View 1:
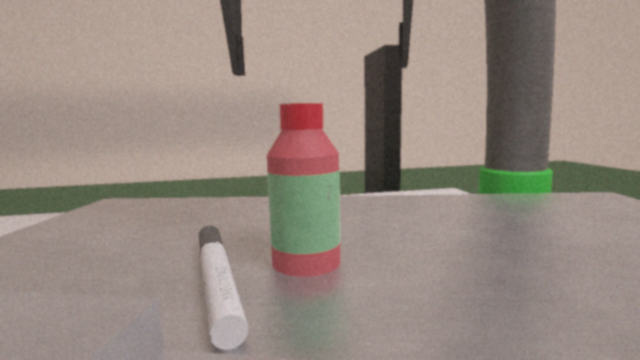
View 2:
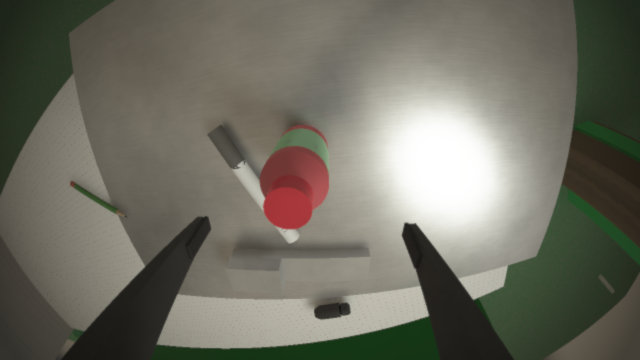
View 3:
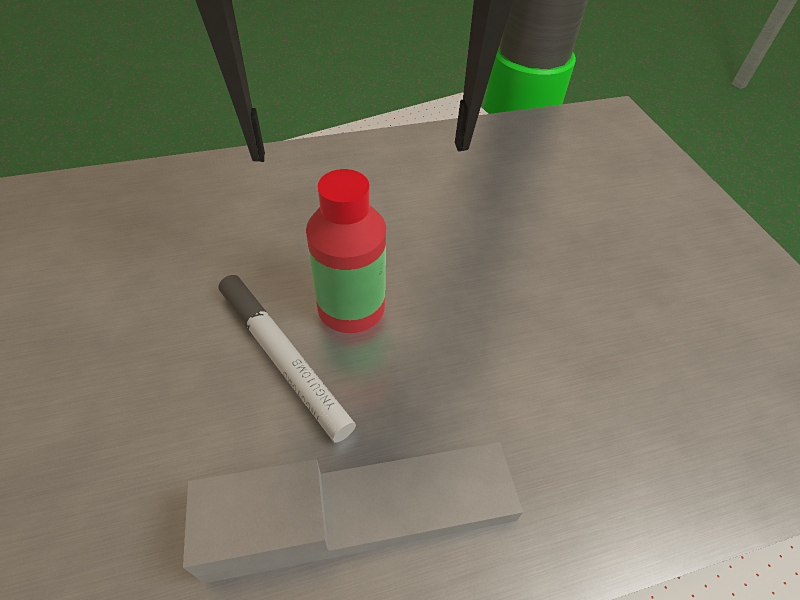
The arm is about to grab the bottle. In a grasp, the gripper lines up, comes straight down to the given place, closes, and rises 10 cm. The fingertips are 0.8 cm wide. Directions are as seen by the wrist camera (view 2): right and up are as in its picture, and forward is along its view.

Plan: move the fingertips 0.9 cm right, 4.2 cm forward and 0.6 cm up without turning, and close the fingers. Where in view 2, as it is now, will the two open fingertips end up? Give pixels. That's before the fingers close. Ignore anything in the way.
[247, 203] and [395, 207]

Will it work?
No.

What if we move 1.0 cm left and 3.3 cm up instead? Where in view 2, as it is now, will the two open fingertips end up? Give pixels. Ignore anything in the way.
[192, 158] and [384, 162]

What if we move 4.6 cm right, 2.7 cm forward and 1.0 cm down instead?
[300, 234] and [453, 233]

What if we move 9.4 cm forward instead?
[254, 205] and [368, 208]

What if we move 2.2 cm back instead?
[190, 230] and [418, 238]

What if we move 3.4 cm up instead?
[209, 157] and [403, 161]

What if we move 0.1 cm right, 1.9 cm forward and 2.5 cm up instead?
[224, 175] and [395, 179]

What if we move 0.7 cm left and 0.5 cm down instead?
[198, 230] and [388, 238]

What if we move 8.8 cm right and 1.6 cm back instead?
[390, 230] and [543, 222]
